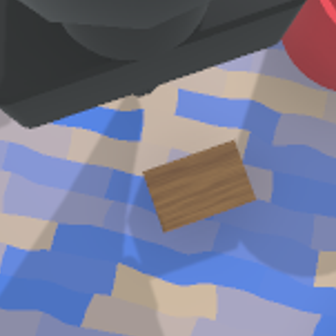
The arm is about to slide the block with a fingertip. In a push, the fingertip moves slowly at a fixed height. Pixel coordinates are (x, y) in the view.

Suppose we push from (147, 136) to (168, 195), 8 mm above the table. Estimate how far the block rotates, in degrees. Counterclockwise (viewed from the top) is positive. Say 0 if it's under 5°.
33
